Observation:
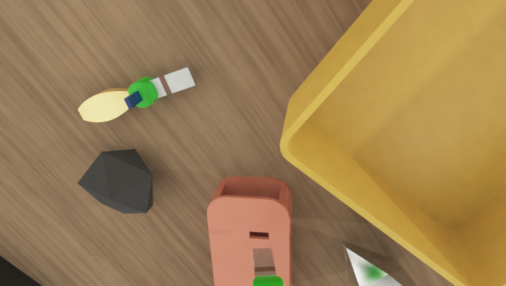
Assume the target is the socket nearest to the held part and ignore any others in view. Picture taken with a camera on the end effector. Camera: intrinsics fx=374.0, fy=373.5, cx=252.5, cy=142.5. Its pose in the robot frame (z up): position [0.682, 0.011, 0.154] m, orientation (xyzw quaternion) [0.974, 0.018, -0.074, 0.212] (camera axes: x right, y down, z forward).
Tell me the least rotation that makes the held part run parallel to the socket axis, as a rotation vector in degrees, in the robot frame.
[1, -13, 0]
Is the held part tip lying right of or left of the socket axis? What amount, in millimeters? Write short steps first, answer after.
Tip at (261, 250), socket at (259, 235)
Gap along the axis ≈ 10.3 mm
Pushed straight in, it lands at (264, 235)
Its miss has a component of 5.8 px right
Scale that way ≈ 2.22 px/mm
Offset = 5.8 / 2.22 = 2.6 mm
Final answer: right, 2.6 mm
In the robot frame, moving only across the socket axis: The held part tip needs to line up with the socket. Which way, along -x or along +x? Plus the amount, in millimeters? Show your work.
Move right ≈ -2.6 mm, along [0.99, -0.15, 0.00]
Move farther from the camera ≈ 0.7 mm, along [-0.15, -0.99, 0.00]
x: -2.6 × 0.99 + 0.7 × -0.15 = -2.7 mm
Final answer: -x, 2.7 mm
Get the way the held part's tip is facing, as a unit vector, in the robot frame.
[-0.22, -0.02, -0.97]
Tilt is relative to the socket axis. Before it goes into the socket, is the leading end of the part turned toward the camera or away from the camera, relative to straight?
away
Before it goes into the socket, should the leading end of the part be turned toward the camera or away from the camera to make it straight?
toward
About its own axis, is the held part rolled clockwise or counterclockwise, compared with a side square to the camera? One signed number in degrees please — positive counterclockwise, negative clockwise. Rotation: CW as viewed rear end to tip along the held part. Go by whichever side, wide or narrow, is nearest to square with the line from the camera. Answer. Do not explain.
-7
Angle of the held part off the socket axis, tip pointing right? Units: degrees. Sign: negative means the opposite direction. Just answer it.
-13
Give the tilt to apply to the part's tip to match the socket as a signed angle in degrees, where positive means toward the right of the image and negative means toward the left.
+13°
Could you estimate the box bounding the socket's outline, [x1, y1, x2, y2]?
[249, 231, 269, 239]
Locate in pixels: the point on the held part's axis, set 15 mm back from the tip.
(265, 276)
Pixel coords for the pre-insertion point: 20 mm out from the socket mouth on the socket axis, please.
(252, 266)
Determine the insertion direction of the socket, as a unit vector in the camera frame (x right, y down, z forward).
[0.15, -0.41, 0.90]
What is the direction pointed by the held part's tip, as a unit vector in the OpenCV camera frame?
[-0.07, -0.40, 0.91]
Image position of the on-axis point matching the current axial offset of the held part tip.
(255, 250)
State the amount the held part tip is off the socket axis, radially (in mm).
2.7 mm
